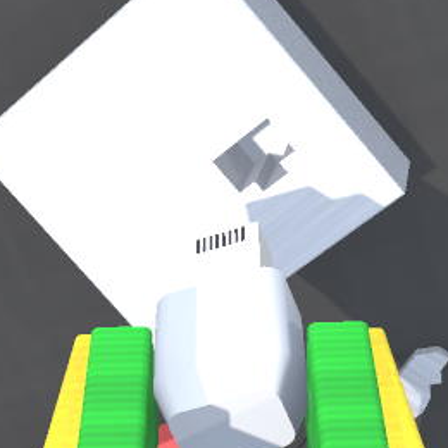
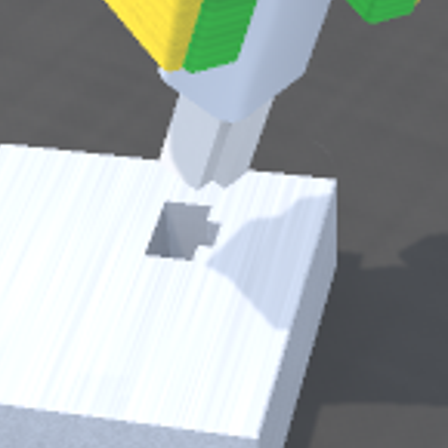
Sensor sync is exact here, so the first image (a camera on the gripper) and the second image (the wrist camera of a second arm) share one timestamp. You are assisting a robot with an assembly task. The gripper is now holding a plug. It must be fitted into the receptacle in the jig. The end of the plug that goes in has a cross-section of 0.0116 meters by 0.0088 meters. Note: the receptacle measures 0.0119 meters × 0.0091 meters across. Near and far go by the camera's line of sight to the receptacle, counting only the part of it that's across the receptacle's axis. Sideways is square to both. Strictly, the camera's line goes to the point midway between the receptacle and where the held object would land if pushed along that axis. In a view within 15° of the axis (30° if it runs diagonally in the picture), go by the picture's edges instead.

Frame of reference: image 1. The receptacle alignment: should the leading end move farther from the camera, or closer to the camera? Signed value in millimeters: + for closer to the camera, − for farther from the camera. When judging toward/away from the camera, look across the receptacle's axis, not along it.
+8.0
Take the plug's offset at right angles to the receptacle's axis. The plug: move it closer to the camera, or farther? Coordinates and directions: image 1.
Closer
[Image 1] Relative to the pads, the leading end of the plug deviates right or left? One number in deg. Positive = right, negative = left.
0
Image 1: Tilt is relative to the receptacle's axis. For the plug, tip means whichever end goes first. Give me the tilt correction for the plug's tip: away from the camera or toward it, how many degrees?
Away from the camera, 7°
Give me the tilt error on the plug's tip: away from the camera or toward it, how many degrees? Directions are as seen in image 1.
Toward the camera, 7°
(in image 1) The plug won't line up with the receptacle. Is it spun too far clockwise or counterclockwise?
It's spun 23° too far clockwise.
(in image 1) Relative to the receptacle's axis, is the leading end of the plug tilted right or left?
left
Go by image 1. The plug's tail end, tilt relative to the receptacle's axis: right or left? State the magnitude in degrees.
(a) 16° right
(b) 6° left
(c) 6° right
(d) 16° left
a
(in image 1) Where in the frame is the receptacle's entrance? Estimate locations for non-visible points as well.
[253, 156]
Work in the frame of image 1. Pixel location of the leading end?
[227, 248]
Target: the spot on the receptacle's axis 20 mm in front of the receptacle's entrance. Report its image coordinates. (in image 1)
[229, 199]
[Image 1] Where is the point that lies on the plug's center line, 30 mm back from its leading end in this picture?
[231, 386]
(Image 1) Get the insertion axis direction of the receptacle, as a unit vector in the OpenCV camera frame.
[0.19, -0.37, 0.91]
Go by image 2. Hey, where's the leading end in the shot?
[203, 159]
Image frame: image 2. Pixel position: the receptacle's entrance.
[178, 230]
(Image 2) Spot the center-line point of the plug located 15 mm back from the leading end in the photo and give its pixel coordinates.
[232, 72]
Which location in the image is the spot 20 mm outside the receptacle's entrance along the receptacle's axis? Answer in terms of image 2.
[169, 115]
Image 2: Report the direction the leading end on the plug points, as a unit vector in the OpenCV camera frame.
[-0.23, 0.57, 0.79]
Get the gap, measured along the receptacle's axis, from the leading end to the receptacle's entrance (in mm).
18.3 mm
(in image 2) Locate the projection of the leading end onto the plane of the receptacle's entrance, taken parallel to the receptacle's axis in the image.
[209, 263]
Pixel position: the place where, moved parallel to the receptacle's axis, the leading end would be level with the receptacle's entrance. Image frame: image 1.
[249, 205]
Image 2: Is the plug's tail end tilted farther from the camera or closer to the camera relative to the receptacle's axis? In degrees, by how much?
closer, 5°
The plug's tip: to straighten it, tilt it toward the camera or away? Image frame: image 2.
Toward, by 5°.
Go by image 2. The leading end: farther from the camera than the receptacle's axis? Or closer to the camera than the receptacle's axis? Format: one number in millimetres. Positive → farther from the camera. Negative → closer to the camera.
-7.5
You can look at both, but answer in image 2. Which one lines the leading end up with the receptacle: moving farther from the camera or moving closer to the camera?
farther
